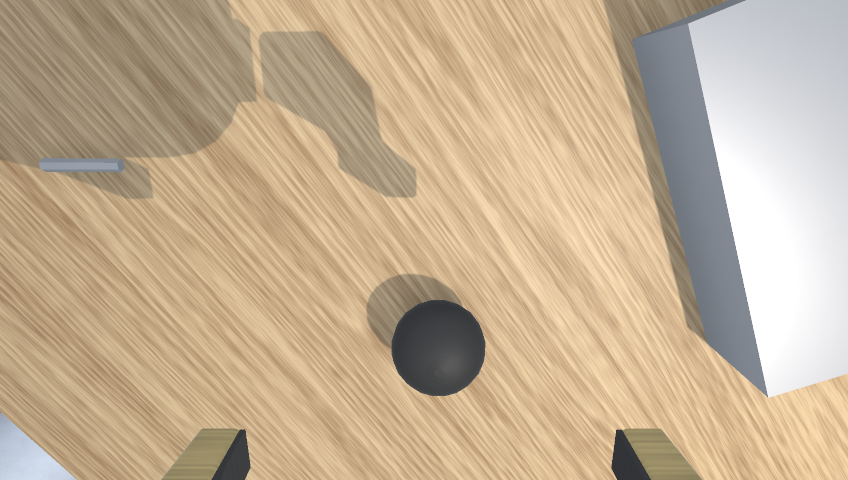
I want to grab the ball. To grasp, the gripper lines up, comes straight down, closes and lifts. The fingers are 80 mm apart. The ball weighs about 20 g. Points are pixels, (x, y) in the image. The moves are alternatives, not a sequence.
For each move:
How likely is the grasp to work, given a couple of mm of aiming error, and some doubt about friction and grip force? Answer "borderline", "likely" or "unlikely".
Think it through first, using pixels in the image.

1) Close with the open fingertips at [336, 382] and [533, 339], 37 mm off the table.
Way in: clear.
The fingers overlap it by 3 mm from their tips.
They meet a corner or a slope.
That's too steep for friction to hold.
Answer: unlikely

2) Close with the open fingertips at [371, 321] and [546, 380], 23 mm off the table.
Way in: clear.
The fingers overlap it by 17 mm from their tips.
Width at the pads: 39 mm
Once gripped, the pads press on it about 10° from head-on.
Weight: about 20 g
Center of mass: [438, 346], 3 mm horizontally from the middle of where it's gripped
The pads can hold that.
Answer: likely
